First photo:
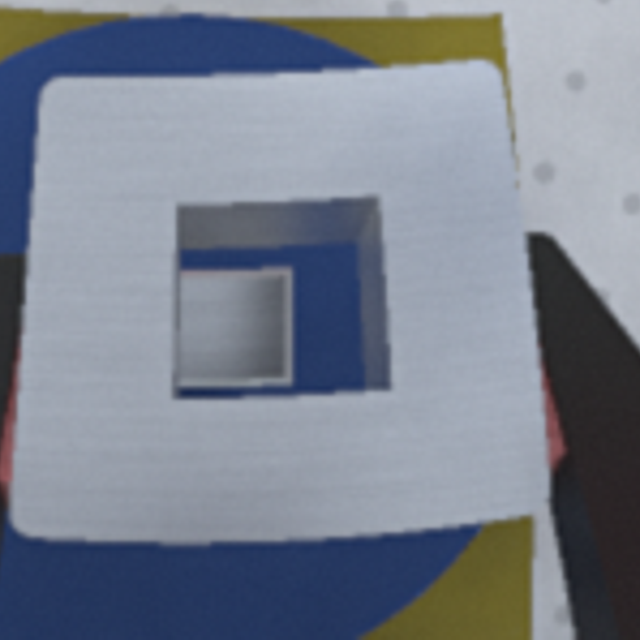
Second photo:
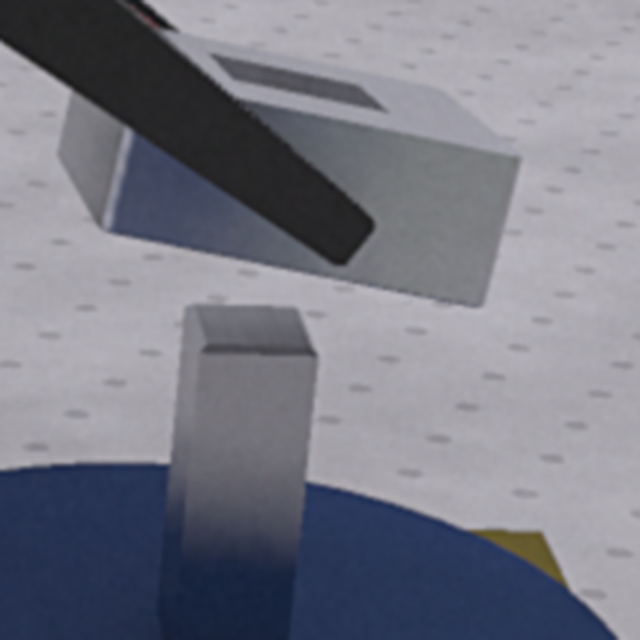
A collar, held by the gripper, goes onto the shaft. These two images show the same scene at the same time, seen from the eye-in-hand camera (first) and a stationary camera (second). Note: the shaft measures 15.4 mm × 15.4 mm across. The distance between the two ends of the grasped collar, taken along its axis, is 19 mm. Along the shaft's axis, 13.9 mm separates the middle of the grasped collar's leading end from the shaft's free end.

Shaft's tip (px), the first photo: [232, 328]
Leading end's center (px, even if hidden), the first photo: [271, 329]
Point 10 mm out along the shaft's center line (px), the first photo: [247, 327]
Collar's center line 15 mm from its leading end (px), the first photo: [278, 305]
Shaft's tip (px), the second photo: [251, 324]
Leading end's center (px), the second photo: [261, 228]
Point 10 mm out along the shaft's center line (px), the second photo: [258, 252]
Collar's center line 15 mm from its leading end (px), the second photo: [289, 114]
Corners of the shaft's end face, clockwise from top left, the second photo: [192, 303], [294, 306], [311, 346], [206, 343]
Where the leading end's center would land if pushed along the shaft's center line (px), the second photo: [251, 330]
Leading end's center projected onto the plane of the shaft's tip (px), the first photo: [247, 329]

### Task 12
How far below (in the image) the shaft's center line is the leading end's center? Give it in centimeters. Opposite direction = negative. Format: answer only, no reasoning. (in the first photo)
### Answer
0.03

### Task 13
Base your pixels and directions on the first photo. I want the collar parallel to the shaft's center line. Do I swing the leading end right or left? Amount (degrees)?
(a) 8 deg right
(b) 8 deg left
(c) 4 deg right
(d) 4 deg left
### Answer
b

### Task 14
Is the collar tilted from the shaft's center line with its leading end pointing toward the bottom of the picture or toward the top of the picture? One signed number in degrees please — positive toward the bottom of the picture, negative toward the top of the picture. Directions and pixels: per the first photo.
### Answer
10

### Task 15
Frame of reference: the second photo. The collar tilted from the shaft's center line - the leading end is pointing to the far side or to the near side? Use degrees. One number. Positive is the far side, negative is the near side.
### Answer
-11
